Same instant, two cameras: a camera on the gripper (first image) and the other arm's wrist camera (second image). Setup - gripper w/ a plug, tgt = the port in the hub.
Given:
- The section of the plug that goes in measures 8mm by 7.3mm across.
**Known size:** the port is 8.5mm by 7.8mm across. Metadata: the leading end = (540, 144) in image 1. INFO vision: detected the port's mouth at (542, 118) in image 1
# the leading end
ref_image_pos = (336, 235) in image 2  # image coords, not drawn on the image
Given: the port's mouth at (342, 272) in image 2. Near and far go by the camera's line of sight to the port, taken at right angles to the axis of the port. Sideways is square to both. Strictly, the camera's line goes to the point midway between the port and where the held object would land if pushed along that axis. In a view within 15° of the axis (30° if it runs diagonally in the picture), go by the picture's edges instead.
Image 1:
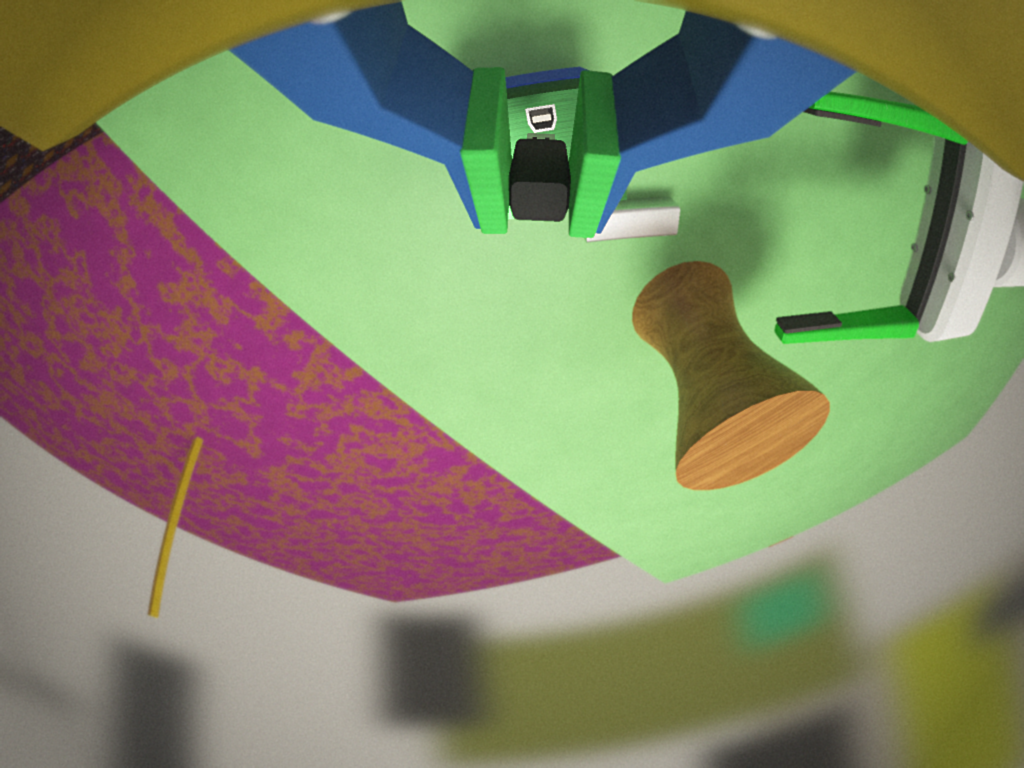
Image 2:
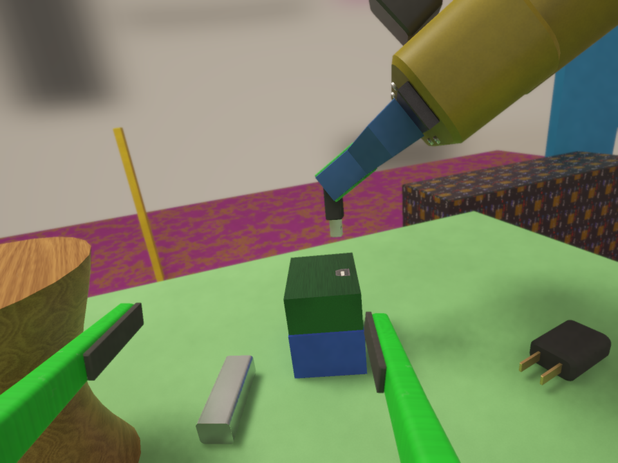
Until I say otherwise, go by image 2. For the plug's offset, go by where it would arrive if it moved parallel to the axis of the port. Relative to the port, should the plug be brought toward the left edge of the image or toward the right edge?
It should be brought toward the right edge.
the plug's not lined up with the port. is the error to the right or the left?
to the left
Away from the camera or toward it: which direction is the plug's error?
Away from the camera.
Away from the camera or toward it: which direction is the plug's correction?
Toward the camera.
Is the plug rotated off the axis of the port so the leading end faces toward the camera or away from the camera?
toward
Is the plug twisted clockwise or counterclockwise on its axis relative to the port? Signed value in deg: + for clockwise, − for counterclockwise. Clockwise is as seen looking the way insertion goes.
10
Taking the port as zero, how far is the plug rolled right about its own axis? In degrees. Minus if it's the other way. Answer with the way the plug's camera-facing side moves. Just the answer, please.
-10
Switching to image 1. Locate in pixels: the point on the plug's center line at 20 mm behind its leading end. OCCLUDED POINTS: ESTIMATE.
(540, 166)
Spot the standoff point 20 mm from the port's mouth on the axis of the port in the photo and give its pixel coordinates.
(552, 132)
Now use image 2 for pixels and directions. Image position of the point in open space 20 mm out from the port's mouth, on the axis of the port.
(340, 245)
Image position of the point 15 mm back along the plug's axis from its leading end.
(334, 213)
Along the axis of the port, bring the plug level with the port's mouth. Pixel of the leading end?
(339, 269)
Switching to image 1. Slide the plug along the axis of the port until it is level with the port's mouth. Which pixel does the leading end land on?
(529, 125)
